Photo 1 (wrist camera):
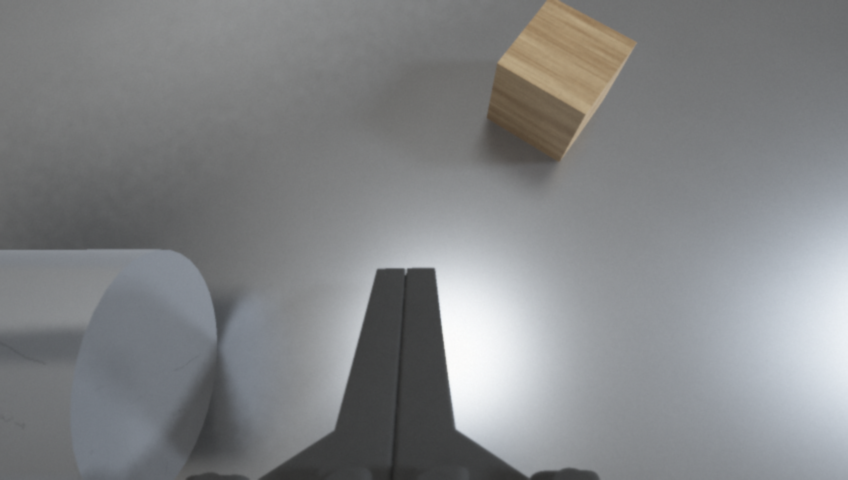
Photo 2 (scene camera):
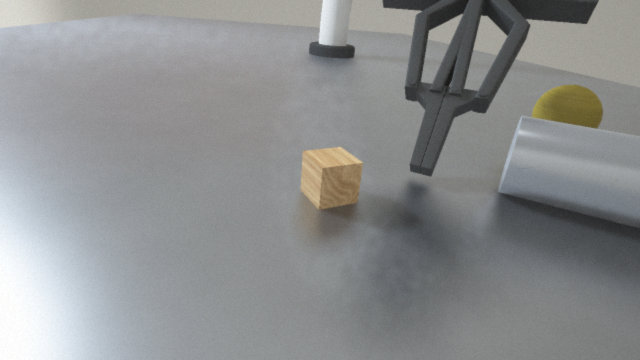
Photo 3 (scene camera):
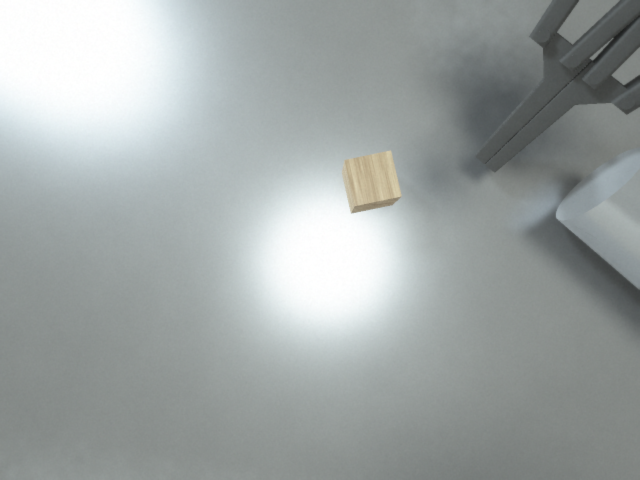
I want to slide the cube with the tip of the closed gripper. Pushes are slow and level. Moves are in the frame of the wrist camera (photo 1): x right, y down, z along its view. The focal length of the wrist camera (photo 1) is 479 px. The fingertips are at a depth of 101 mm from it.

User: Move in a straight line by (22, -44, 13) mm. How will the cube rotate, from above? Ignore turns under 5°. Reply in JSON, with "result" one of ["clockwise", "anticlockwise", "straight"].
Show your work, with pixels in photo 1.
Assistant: The push goes from (406, 289) to (501, 98).
In photo 1, it goes mostly up.
The center of mass is at (555, 83). Projected to the push's height, it's at (550, 94).
The push's line passes left of the center of mass.
Pushing up, left of the center of mass, turns it clockwise.
Answer: {"result": "clockwise"}

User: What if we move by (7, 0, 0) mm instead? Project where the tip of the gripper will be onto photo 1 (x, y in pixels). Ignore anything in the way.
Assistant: (439, 289)
